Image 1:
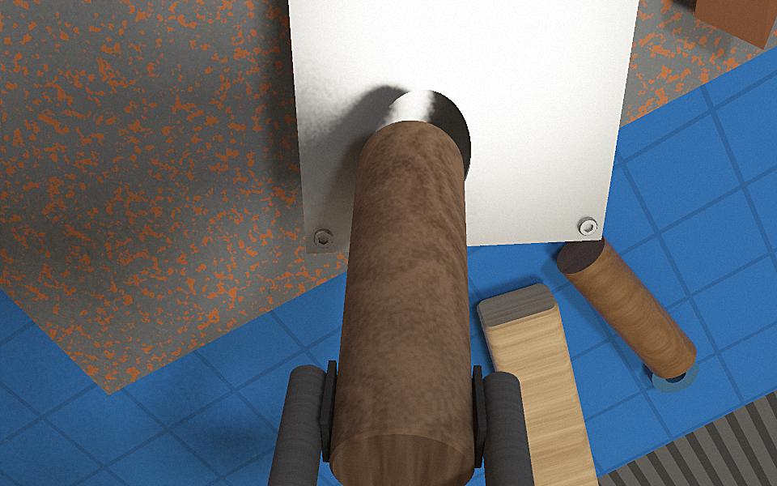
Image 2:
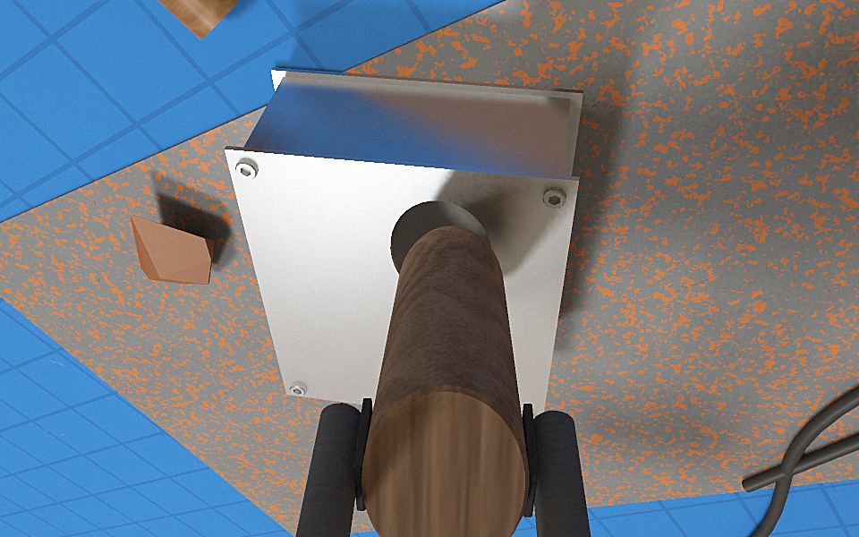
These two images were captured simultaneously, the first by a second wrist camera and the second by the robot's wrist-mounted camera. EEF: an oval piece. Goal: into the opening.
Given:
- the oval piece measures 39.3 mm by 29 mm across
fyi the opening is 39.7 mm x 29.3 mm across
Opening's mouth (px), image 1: [421, 156]
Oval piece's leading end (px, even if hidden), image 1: [410, 172]
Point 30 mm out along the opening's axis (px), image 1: [436, 199]
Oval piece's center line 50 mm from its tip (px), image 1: [405, 331]
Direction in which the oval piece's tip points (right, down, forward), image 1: [0.04, -0.78, 0.62]
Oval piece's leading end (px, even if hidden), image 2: [450, 293]
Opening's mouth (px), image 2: [440, 254]
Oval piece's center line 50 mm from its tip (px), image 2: [447, 388]
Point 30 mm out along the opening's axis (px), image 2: [422, 334]
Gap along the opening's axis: 1.39 cm
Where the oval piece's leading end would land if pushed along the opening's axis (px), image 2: [457, 258]
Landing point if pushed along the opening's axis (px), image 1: [404, 154]
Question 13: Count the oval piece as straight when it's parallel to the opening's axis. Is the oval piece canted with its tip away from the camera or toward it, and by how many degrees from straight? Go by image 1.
Tip toward the camera, 20.5°
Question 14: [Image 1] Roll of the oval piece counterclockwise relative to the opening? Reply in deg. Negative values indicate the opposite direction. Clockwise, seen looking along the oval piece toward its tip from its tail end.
0.4
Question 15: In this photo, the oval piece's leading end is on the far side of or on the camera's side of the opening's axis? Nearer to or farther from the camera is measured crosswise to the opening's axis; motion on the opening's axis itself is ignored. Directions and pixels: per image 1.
Camera's side
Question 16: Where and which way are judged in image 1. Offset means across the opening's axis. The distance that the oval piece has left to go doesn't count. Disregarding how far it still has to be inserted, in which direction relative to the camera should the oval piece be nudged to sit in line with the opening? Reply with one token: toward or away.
away
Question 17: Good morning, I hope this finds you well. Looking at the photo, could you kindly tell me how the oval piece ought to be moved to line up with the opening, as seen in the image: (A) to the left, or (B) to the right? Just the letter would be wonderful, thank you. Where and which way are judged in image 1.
B
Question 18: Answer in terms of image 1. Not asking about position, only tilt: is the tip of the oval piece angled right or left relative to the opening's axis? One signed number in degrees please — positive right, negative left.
13.5
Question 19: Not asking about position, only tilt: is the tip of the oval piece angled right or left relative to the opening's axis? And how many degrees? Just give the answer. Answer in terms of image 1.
Right, 13.5 deg
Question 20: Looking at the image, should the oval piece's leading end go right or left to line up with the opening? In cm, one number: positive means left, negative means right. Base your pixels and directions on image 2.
0.49
